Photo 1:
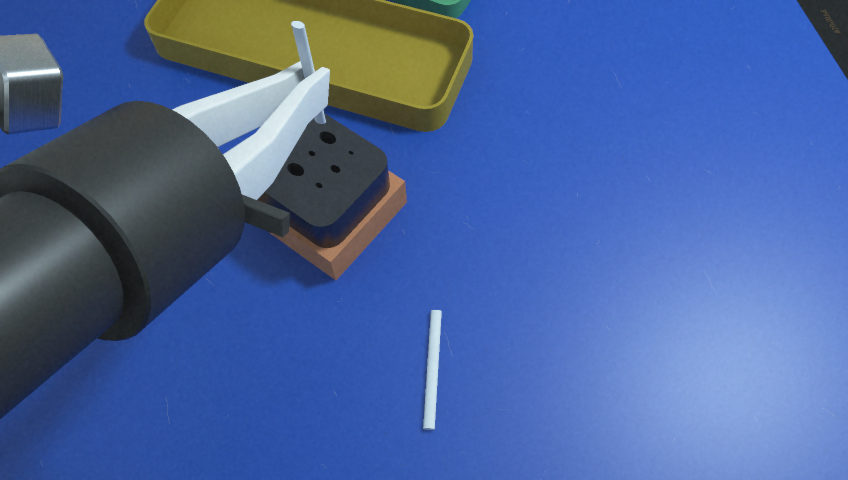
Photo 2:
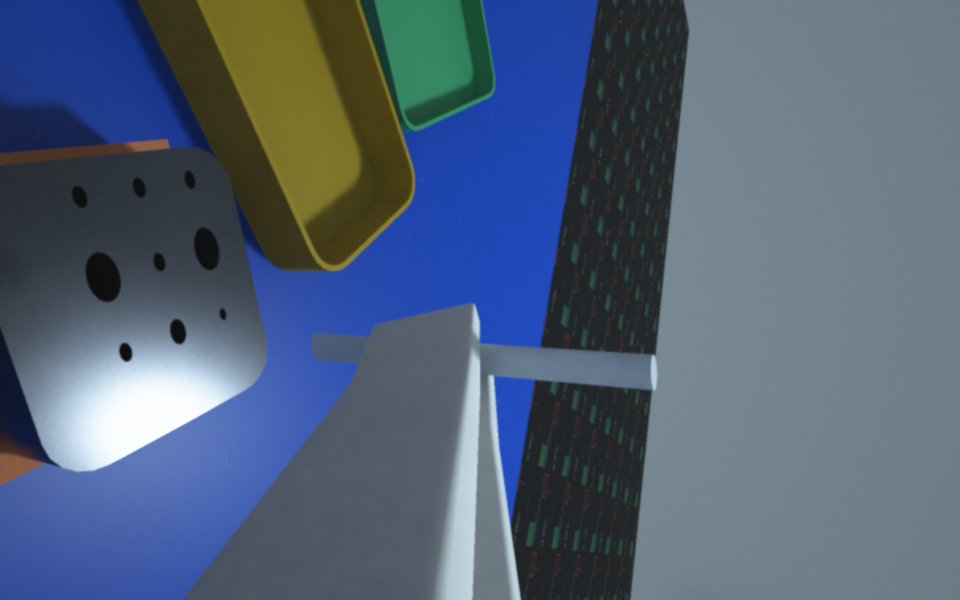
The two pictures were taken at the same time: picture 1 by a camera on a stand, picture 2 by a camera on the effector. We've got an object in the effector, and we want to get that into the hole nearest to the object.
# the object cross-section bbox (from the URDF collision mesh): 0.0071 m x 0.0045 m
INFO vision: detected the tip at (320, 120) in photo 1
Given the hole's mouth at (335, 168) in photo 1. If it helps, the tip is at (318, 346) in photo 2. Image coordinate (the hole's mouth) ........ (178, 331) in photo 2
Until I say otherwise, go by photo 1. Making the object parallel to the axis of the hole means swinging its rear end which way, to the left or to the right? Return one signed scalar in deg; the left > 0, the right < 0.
0

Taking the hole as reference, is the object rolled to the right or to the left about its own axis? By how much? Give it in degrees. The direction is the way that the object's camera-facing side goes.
right, 13°

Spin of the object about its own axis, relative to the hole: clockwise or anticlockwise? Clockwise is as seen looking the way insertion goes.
anticlockwise

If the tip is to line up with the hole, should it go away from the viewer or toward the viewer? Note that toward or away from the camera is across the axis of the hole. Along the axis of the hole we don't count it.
away

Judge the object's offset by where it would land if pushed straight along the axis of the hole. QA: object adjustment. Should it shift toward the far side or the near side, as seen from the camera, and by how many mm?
Far side, 2 mm

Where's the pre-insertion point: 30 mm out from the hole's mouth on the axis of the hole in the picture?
(329, 141)

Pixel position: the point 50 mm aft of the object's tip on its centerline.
(306, 62)

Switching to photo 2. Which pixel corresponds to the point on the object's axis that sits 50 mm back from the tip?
(510, 361)

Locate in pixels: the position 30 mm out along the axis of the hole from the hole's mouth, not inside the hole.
(254, 337)

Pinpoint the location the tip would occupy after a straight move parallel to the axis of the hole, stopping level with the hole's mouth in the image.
(169, 335)

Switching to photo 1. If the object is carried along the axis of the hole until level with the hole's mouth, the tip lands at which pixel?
(332, 171)
